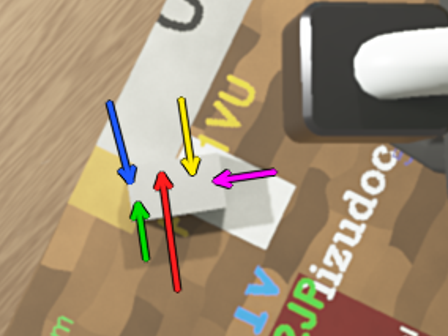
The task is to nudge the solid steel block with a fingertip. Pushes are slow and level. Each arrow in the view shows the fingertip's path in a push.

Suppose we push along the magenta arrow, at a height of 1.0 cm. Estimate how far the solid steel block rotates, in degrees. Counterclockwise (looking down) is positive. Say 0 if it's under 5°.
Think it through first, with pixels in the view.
The push goes from (274, 172) to (216, 180).
In the view, it goes mostly left.
The center of mass is at (176, 186).
The push's line passes through the center of mass.
Pushing left, through the center of mass, slides it with almost no turn.
Answer: 0
